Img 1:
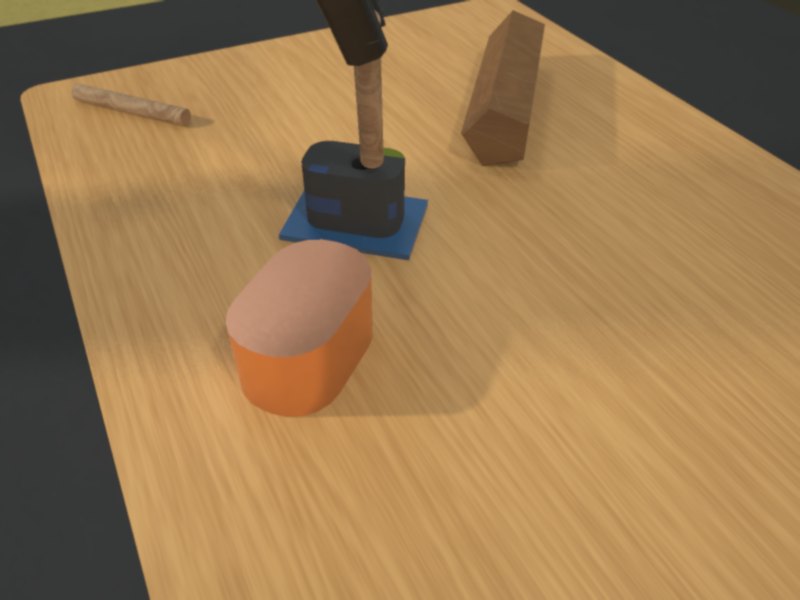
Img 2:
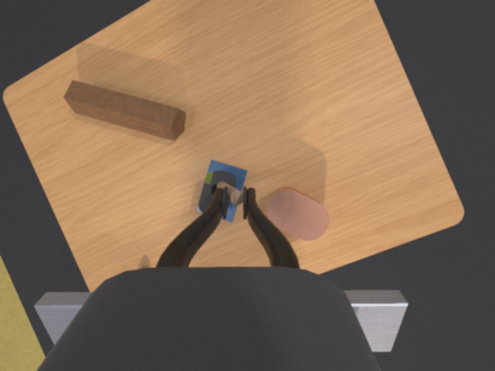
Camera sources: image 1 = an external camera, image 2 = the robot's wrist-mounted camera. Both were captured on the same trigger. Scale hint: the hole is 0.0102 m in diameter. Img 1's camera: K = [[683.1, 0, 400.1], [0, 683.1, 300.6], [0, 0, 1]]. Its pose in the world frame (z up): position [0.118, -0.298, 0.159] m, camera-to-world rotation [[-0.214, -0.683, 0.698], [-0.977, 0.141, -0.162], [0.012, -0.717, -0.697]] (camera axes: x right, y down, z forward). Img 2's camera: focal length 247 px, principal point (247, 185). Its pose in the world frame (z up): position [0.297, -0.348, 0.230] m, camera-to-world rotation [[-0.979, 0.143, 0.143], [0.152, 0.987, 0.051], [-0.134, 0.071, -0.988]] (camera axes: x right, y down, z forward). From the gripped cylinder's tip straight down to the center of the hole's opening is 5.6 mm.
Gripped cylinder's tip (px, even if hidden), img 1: (372, 159)
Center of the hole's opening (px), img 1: (362, 161)
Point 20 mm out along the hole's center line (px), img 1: (361, 118)
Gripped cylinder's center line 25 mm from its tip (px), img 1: (370, 119)
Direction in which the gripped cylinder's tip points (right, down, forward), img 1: [-0.01, 0.41, 0.91]
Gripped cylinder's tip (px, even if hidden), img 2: (221, 186)
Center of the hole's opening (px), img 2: (216, 189)
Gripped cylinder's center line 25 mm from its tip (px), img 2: (225, 189)
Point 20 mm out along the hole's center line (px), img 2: (210, 192)
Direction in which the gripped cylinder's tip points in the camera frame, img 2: [-0.24, -0.10, 0.97]
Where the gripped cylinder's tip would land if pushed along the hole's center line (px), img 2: (223, 186)
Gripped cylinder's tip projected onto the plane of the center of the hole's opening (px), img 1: (372, 171)
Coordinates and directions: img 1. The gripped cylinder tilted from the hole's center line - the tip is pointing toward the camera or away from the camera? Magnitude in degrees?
21° away
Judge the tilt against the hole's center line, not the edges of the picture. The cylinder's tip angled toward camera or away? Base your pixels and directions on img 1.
away
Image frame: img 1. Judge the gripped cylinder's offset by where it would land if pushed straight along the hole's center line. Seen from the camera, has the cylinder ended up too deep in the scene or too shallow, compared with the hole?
Too shallow
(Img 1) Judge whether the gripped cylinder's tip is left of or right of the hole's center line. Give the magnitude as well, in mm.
4 mm right
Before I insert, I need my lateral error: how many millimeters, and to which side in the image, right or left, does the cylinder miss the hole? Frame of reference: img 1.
4 mm, right
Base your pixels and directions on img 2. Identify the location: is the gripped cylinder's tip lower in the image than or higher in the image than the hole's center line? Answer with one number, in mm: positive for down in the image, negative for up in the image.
-4
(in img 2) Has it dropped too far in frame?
No
